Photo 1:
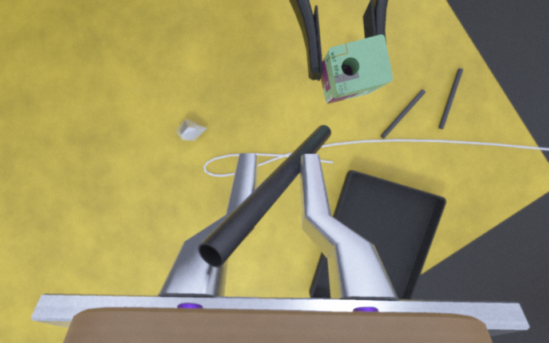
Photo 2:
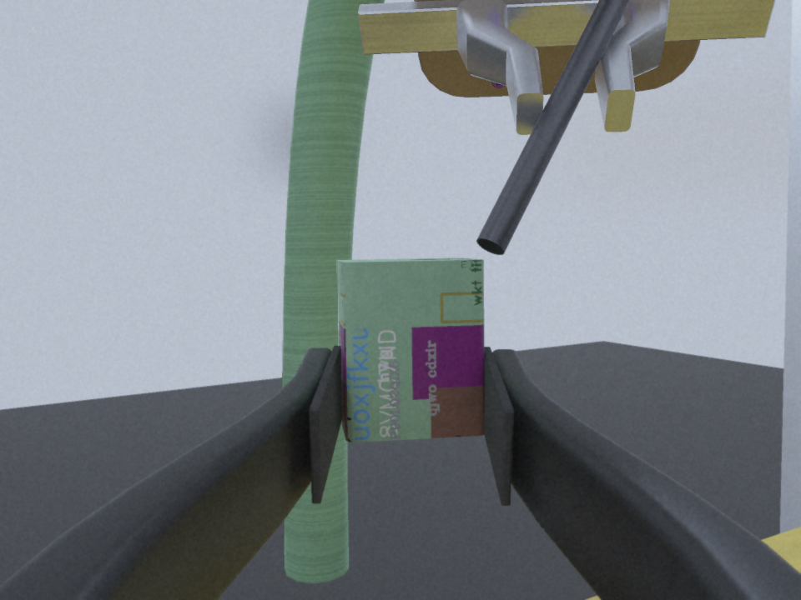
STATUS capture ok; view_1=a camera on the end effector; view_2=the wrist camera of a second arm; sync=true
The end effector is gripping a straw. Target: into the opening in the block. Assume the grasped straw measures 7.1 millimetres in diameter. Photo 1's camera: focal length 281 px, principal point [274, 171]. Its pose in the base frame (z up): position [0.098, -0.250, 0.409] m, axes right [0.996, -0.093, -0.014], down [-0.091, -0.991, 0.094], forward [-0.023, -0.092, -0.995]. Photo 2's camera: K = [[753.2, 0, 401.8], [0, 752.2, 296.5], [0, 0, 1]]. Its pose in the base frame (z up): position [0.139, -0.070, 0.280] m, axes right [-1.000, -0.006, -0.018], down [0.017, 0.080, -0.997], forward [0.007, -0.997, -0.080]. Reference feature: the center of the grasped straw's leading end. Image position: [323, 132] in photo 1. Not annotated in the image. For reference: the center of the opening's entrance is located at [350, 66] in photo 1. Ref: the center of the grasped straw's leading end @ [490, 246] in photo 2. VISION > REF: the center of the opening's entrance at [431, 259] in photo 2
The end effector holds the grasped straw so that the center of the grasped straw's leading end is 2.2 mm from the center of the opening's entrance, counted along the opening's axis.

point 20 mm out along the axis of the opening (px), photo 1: [363, 52]
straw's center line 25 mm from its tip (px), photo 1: [304, 153]
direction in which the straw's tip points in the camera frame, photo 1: [0.44, -0.45, 0.78]
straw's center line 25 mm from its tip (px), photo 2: [534, 160]
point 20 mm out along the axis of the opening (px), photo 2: [429, 155]
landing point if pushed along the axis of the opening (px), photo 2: [490, 256]
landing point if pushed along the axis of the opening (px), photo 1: [323, 132]
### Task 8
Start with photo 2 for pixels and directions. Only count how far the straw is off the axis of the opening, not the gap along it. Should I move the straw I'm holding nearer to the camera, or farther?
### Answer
I should move it nearer.
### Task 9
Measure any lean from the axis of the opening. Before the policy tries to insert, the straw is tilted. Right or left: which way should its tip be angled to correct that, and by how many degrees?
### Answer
Right, 26 degrees
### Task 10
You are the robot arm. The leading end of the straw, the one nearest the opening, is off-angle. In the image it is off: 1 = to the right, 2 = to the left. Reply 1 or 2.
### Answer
2
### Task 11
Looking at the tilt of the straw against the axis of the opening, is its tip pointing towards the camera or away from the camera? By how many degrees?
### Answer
23° towards
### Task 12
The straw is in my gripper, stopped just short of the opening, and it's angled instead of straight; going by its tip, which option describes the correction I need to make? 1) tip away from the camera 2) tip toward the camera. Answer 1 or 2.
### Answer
1
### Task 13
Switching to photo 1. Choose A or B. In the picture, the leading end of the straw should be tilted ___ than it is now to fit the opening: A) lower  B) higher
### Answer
A
